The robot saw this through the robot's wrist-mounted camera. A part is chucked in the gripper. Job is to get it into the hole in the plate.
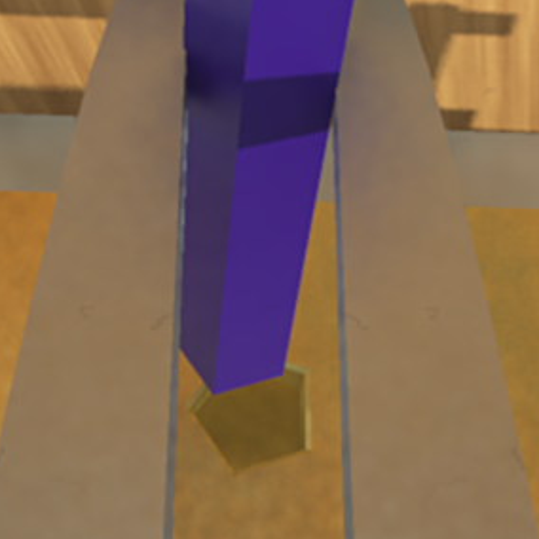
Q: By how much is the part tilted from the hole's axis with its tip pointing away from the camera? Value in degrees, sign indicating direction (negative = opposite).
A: -5
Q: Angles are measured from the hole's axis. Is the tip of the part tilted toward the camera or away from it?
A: toward
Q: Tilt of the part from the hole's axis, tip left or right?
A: right
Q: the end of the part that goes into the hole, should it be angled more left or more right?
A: left
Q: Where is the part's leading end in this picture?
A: (233, 339)
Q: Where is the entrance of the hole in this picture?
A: (254, 408)
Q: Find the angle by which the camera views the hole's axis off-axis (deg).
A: 18
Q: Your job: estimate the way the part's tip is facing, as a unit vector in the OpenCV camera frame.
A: [-0.07, 0.64, 0.77]
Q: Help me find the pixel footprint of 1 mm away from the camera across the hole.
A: 8.6
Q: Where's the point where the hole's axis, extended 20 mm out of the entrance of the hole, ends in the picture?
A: (269, 349)
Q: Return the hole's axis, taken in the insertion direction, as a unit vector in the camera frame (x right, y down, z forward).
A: [-0.08, 0.56, 0.83]
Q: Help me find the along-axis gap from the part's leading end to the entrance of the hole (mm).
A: 21
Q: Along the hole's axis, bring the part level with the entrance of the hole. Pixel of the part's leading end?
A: (221, 403)
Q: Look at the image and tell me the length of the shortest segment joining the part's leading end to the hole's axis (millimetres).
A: 4
